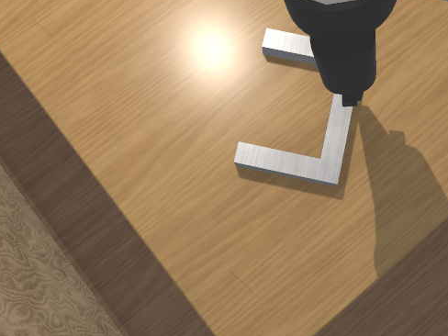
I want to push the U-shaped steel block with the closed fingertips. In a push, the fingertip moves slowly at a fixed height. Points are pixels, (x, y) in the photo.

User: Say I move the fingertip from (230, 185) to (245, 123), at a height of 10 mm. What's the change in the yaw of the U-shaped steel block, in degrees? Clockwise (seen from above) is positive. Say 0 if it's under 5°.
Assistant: 19
